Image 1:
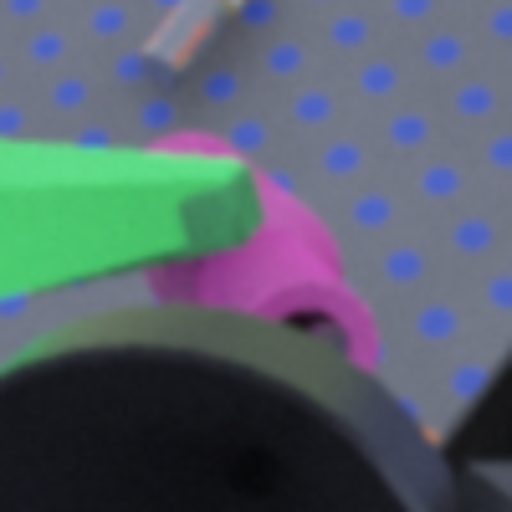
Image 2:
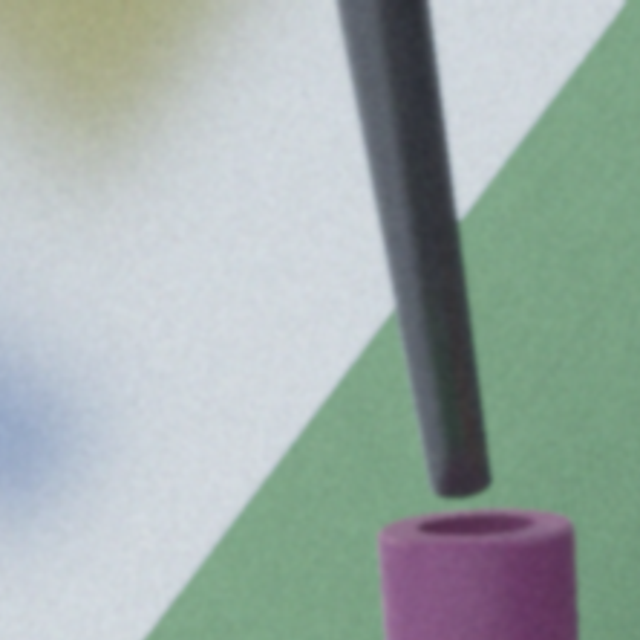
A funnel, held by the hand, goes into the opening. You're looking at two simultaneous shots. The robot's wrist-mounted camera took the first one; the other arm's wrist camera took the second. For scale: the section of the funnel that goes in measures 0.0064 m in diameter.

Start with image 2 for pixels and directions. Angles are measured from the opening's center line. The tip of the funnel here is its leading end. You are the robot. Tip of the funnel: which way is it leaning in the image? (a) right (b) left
a

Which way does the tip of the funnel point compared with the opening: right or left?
Right

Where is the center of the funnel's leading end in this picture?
(461, 483)

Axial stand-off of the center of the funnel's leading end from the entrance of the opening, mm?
3.0 mm

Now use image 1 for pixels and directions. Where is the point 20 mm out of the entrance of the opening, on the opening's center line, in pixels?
(348, 406)

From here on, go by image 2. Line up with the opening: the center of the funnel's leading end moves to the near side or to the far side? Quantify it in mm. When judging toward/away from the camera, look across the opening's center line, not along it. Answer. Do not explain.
near side, 2.0 mm

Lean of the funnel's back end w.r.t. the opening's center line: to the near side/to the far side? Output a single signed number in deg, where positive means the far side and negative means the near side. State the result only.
-20

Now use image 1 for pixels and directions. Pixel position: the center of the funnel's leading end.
(327, 345)

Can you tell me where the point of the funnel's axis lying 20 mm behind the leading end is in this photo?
(295, 401)

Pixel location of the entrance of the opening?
(306, 353)

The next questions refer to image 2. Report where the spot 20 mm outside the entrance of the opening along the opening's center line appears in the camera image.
(461, 261)

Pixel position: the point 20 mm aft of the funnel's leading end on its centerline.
(421, 238)

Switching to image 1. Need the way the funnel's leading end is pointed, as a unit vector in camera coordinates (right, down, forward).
[0.25, -0.41, 0.88]

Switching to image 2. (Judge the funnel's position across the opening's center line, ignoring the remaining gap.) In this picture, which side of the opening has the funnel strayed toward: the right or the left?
It has strayed toward the left.

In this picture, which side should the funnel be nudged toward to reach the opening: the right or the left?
It should be nudged toward the right.

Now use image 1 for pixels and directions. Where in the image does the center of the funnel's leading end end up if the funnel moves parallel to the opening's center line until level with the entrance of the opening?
(321, 338)

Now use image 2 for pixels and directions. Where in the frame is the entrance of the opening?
(476, 524)

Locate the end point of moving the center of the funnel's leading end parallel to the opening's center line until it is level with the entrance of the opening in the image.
(463, 521)
